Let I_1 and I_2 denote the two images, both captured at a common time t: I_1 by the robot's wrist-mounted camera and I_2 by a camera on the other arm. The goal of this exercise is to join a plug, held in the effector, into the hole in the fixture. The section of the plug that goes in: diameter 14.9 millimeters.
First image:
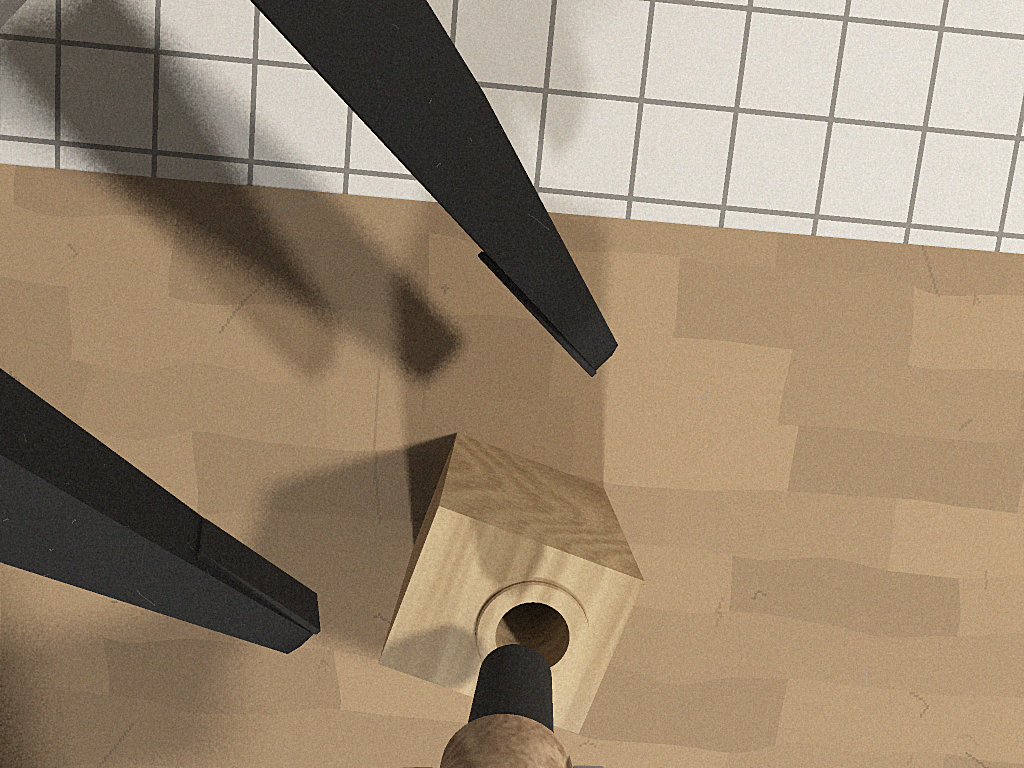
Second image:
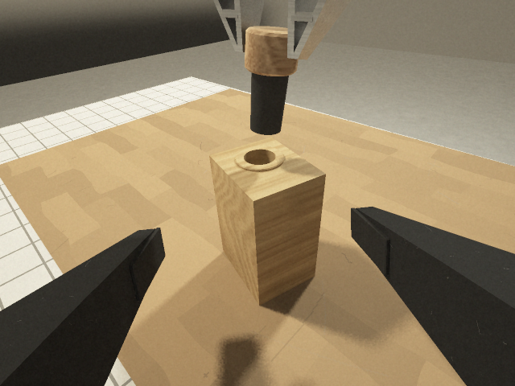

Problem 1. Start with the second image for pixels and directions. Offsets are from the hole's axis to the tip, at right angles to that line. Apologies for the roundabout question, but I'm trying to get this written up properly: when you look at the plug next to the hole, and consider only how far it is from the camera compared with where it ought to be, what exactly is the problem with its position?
It's too close to the camera
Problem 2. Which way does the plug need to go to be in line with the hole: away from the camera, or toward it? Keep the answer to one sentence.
It needs to go away from the camera.
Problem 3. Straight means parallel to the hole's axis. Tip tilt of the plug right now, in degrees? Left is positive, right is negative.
+5.9°
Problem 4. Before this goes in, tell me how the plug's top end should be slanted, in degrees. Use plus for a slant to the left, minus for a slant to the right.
+5.9°
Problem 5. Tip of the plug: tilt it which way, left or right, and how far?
5.9° to the right
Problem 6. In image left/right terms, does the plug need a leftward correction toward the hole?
Yes
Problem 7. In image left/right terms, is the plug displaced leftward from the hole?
No
